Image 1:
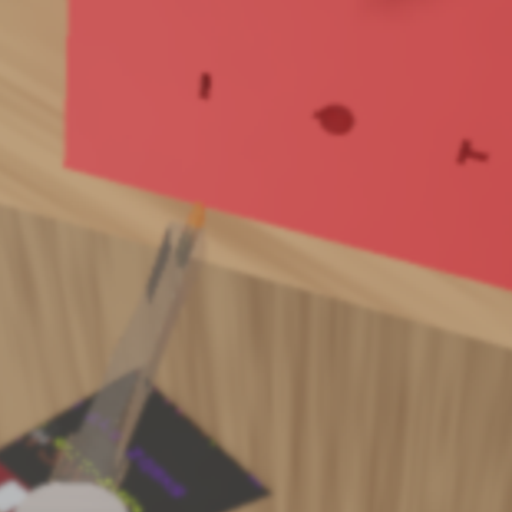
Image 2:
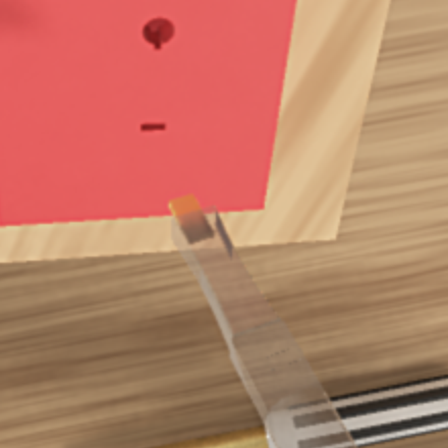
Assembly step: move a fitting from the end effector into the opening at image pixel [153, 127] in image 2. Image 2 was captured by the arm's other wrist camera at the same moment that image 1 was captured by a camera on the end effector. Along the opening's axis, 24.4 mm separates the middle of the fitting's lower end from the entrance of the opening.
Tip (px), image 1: (200, 211)
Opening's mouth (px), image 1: (205, 86)
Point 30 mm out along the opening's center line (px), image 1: (131, 220)
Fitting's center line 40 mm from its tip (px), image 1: (88, 475)
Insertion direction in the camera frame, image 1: [0.38, -0.75, 0.55]
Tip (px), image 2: (180, 199)
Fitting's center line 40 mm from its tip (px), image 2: (308, 433)
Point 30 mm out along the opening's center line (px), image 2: (179, 265)
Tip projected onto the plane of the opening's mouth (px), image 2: (158, 91)
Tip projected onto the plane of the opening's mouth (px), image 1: (255, 102)
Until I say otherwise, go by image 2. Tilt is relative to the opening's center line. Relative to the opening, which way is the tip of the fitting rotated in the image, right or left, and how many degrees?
Left, 13 degrees
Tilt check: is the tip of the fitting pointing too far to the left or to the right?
left
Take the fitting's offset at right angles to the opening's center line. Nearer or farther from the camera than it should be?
nearer
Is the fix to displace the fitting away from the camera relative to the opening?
Yes
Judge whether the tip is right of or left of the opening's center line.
Right
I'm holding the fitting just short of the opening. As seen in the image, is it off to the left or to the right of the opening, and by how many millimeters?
To the right, 2 mm
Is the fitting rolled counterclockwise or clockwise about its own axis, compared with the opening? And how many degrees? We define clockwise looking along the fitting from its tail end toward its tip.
Hard to tell from this view: somewhere between 19 degrees clockwise and 9 degrees counterclockwise. I'd look again from closer, or from another side.
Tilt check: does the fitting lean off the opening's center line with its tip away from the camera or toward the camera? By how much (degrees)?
Toward, 3 degrees
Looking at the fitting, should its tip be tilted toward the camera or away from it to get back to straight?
away
